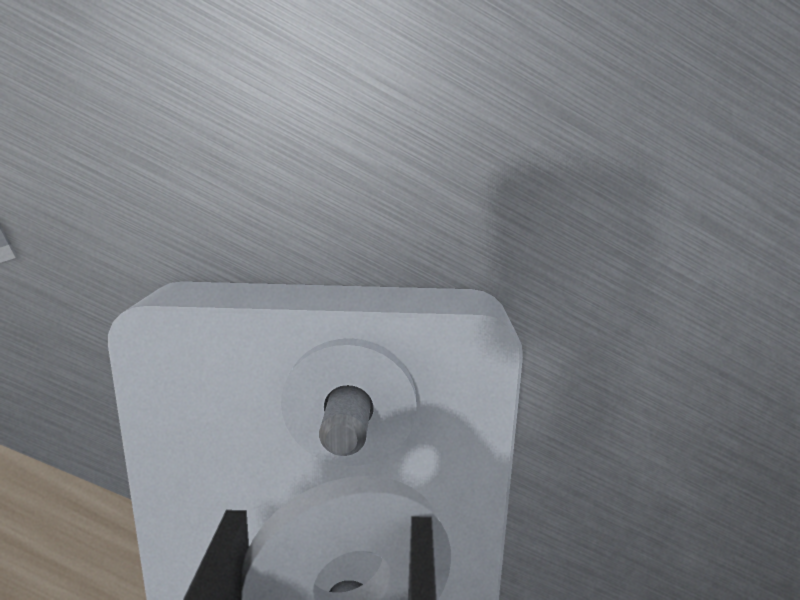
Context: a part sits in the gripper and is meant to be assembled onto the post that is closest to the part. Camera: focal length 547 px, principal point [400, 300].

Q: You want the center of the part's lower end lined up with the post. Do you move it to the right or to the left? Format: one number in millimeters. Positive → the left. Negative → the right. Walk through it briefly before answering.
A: Leading end at [346, 562], post at [341, 439]
Gap along the axis ≈ 34.3 mm
Pushed straight on, it lands at [363, 448]
Its miss has a component of 22.9 px to the right
Scale that way ≈ 4.38 px/mm
Offset = 22.9 / 4.38 = 5.2 mm
=> 5.2
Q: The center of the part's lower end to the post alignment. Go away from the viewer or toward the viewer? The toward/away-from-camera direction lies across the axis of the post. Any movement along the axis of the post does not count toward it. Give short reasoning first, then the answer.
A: Leading end at [346, 562], post at [341, 439]
Gap along the axis ≈ 34.3 mm
Pushed straight on, it lands at [363, 448]
Its miss has a component of 4.5 px away from the viewer
Scale that way ≈ 3.8 px/mm
Offset = 4.5 / 3.8 = 1.2 mm
=> Toward
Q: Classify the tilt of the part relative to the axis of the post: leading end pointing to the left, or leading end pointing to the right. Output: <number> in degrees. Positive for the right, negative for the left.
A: -18
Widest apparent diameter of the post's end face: 32 px
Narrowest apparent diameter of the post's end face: 27 px
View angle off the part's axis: 45°
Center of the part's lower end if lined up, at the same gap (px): [317, 551]
